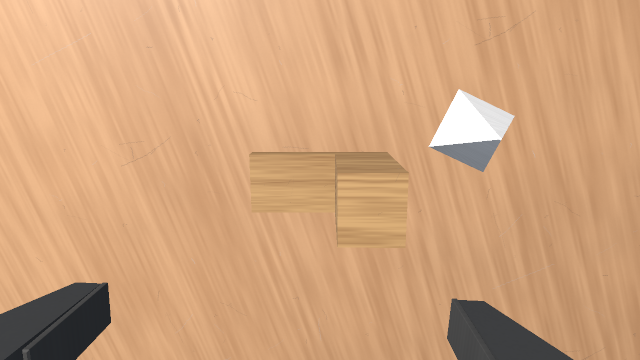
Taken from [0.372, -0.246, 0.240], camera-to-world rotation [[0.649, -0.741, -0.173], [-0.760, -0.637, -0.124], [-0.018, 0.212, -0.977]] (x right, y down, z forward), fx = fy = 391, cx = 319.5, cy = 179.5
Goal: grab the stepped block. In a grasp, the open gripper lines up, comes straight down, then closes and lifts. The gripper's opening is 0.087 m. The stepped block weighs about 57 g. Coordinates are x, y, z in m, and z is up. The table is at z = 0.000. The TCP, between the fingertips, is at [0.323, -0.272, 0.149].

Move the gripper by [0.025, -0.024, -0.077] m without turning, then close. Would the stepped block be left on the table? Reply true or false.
true
